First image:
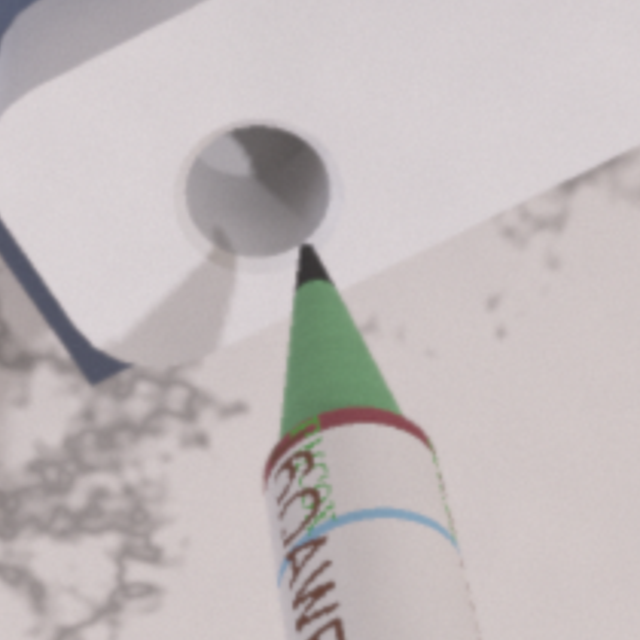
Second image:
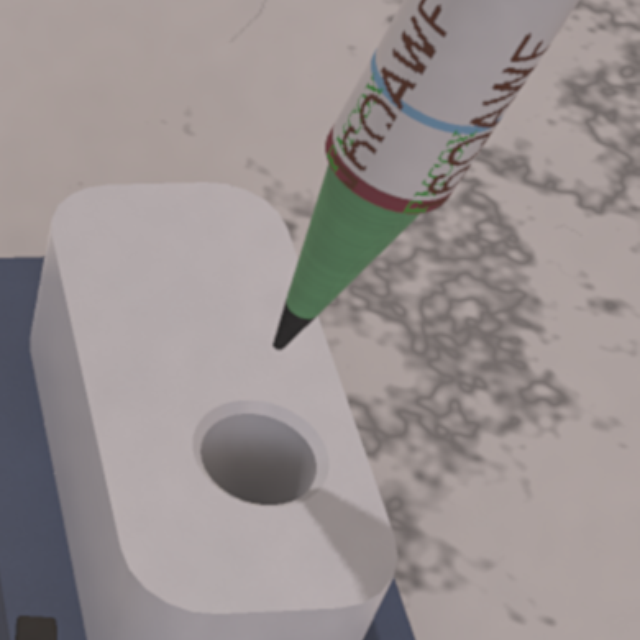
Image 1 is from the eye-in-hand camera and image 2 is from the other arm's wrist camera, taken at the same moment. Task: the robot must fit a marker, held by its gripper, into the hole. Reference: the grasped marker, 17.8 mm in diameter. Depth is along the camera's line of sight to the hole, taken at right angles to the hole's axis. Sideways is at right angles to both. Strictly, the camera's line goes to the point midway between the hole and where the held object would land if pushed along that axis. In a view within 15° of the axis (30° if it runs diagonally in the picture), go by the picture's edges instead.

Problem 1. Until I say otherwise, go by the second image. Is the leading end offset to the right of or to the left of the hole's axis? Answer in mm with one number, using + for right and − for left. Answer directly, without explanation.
-2.8
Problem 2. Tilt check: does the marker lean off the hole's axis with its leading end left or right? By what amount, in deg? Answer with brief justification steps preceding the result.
Leading end at (278, 346)
50 mm back along its center line: (426, 103)
If it were straight, that would be at (366, 89)
The difference has a component of 61.4 px right
At about 8.02 px/mm, that's 61.4 / 8.02 = 7.7 mm
Its tail end leans asin(7.7 / 50) = 9° that way, so its leading end points left
=> Left, 9°
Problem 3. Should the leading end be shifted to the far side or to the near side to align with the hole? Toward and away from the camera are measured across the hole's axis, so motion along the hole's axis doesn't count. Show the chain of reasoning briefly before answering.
The second image: leading end at (278, 346), hole at (260, 452)
The first image: leading end at (306, 249), hole at (259, 198)
Let g be the gap along the axis, d the offset away from the second image's camera, and s the offset to the right in the second image
s ≈ -2.8 mm
In the second image it looks 16.0 mm out along the axis: 0.65 g + 0.76 d + 0.01 s = 16.0
In the first image it looks 4.6 mm across the axis (right is positive): 0.99 d - 0.13 s = 4.6
Solving: g = 19.7 mm, d = 4.3 mm
=> Near side
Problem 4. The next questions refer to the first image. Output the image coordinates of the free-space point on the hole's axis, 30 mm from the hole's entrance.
(276, 314)
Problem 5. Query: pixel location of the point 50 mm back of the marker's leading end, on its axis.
(365, 551)
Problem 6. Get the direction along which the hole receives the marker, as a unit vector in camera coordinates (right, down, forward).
[-0.15, -0.55, 0.82]
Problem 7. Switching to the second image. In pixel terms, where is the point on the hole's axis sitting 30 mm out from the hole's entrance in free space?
(306, 324)
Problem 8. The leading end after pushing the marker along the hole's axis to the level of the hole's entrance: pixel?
(250, 427)
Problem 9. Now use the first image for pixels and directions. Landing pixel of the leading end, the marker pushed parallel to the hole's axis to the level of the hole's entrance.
(293, 177)
